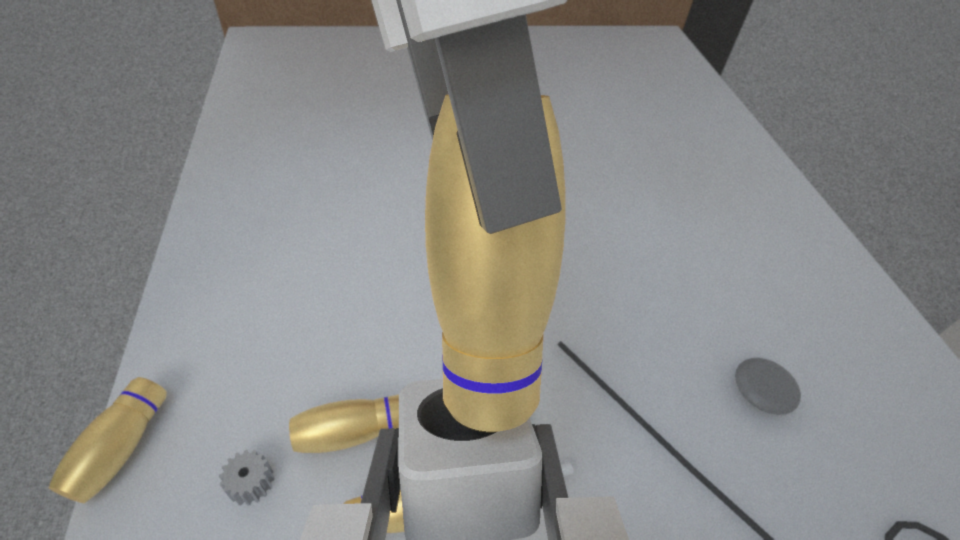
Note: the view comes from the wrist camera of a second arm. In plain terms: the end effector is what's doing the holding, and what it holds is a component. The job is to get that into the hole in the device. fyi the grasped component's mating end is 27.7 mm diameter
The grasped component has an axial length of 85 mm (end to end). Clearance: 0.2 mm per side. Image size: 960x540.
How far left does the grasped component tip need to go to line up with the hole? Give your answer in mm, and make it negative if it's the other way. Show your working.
Leading end at (491, 404), hole at (464, 410)
Gap along the axis ≈ 11.3 mm
Pushed straight in, it lands at (491, 436)
Its miss has a component of 26.8 px right
Scale that way ≈ 3.24 px/mm
Offset = 26.8 / 3.24 = 8.3 mm
Answer: 8.3
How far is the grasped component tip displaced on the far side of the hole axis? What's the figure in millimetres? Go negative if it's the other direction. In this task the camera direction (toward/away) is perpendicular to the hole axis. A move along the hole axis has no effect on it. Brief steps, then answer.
Leading end at (491, 404), hole at (464, 410)
Gap along the axis ≈ 11.3 mm
Pushed straight in, it lands at (491, 436)
Its miss has a component of 27.0 px toward the camera
Scale that way ≈ 2.02 px/mm
Offset = 27.0 / 2.02 = 13.4 mm
Answer: -13.4
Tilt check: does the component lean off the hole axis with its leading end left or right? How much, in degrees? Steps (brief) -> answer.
Leading end at (491, 404)
30 mm back along its center line: (493, 310)
If it were straight, that would be at (490, 310)
The difference has a component of 2.8 px right
At about 3.71 px/mm, that's 2.8 / 3.71 = 0.8 mm
Its tail end leans asin(0.8 / 30) = 2° that way, so its leading end points left
Answer: Left, 2°
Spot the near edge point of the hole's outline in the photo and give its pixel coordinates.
(463, 438)
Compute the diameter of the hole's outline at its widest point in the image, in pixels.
88 px
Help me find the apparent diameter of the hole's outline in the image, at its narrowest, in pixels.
53 px
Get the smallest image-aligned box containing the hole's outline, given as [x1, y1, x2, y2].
[420, 385, 508, 438]
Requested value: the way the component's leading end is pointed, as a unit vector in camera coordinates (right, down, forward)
[-0.01, 0.93, 0.36]
